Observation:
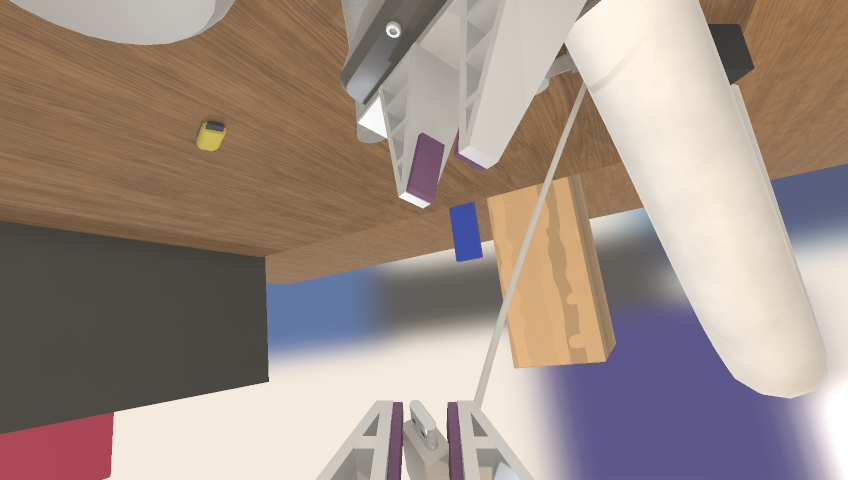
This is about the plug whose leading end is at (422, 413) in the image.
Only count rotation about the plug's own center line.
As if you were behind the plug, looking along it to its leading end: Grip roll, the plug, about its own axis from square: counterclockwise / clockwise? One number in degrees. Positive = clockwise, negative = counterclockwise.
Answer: 31

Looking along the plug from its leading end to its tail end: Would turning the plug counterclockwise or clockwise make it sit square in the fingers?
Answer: Clockwise

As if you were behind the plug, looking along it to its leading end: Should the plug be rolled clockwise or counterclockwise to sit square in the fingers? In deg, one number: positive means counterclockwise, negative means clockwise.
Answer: 31
